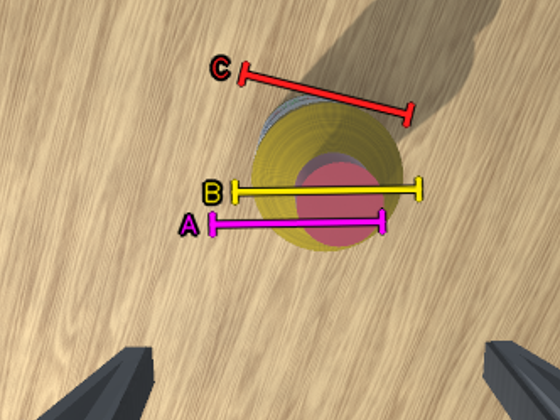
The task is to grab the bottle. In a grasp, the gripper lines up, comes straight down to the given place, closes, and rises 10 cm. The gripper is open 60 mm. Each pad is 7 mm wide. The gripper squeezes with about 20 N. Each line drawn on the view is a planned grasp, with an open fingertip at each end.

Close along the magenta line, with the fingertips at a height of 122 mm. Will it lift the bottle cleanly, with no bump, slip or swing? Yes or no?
No
